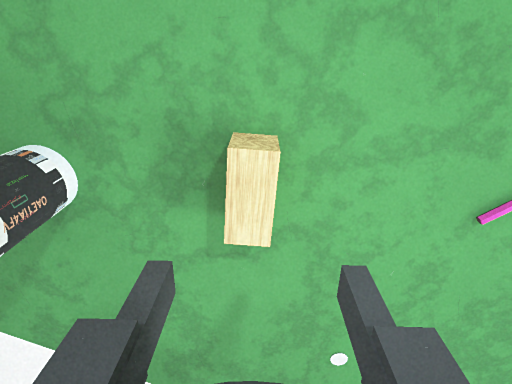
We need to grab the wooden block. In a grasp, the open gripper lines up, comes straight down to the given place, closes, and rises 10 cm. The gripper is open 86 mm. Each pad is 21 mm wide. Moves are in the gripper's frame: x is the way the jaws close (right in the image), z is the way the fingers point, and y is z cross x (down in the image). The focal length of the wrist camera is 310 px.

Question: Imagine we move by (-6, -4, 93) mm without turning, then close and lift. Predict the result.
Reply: It's held firmly, and lifts cleanly.

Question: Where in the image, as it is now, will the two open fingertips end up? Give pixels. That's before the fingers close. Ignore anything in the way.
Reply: (196, 196) and (305, 198)

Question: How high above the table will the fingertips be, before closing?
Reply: 41 mm
